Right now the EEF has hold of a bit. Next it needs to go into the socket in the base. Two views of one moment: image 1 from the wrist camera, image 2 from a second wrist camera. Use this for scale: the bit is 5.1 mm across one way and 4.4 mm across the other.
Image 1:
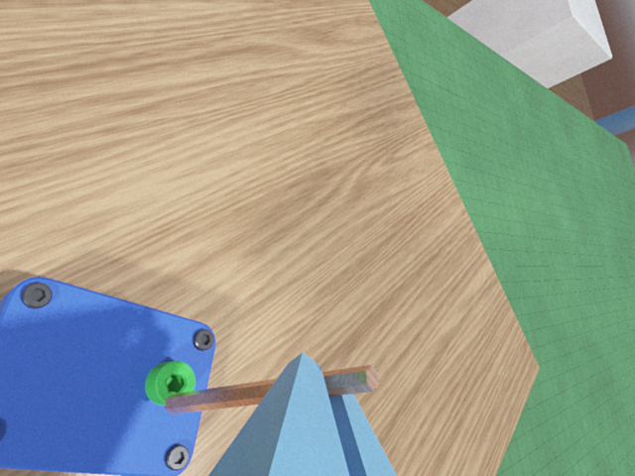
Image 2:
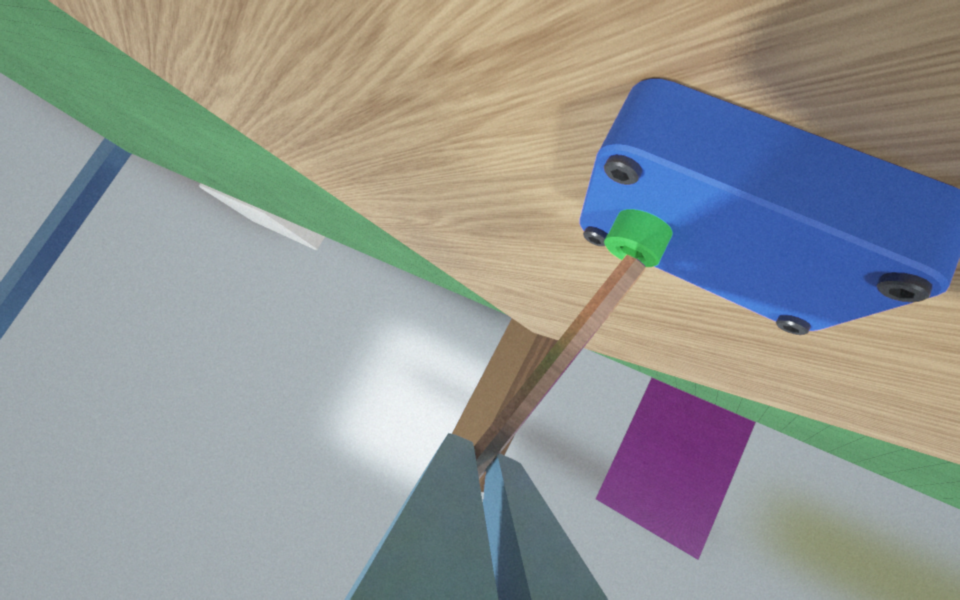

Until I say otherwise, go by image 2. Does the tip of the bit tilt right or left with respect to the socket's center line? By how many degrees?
right, 12°

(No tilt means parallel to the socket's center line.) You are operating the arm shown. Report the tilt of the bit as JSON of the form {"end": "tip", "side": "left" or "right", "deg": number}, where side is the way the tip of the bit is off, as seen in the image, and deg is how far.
{"end": "tip", "side": "right", "deg": 12}

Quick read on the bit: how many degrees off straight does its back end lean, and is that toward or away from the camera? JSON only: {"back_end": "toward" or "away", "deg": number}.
{"back_end": "away", "deg": 6}

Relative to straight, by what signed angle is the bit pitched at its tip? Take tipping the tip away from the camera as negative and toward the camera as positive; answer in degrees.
+6°

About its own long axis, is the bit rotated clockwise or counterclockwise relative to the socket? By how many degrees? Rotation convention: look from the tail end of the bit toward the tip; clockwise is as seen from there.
clockwise, 22°

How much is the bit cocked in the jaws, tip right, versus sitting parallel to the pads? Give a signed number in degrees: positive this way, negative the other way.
12

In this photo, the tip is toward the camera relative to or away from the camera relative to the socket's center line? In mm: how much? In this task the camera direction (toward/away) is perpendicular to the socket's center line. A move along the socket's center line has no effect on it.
toward, 6 mm

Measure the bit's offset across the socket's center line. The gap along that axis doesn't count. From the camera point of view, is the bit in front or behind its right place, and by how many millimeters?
In front, 6 mm

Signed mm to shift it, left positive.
2 mm

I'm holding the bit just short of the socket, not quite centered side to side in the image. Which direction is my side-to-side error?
Rightward.
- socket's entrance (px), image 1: (176, 382)
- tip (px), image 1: (171, 404)
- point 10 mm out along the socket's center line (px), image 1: (193, 382)
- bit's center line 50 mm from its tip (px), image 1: (324, 384)
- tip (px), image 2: (636, 261)
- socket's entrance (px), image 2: (630, 253)
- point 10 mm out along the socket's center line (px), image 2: (609, 295)
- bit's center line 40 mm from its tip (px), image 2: (509, 421)
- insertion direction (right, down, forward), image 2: [0.47, -0.87, 0.16]
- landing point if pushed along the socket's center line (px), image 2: (643, 247)
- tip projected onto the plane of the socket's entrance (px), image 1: (166, 403)
